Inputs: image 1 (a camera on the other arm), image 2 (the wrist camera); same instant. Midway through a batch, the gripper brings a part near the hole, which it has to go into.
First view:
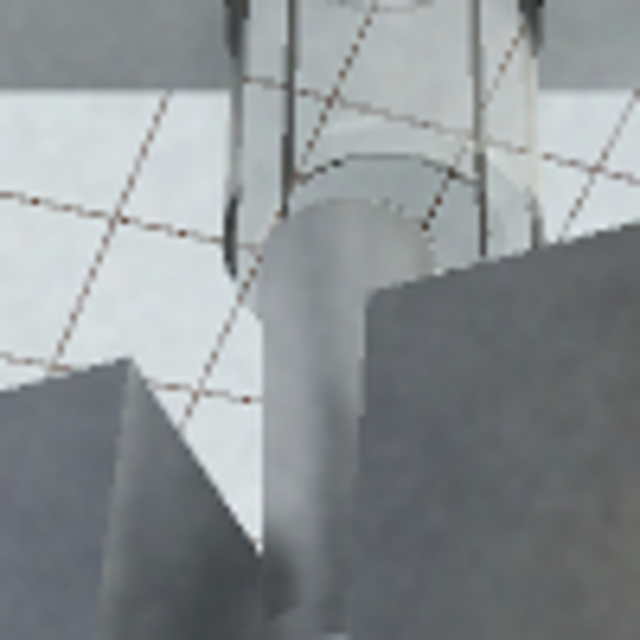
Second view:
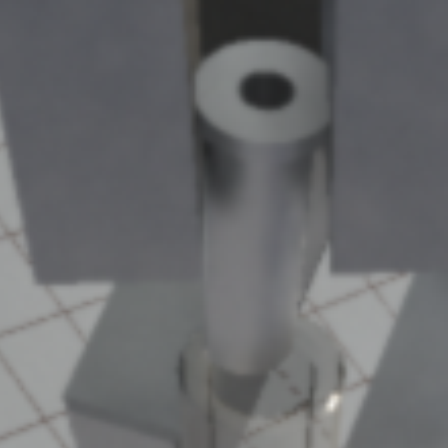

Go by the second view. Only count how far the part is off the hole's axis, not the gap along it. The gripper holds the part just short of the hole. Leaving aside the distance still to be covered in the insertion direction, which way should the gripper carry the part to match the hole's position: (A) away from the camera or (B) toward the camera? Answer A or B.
B
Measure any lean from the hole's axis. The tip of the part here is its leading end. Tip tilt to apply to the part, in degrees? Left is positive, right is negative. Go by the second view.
-2°
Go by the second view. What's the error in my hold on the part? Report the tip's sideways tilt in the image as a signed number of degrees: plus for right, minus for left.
-2°
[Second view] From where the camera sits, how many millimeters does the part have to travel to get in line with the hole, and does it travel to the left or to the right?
1.3 mm, to the right
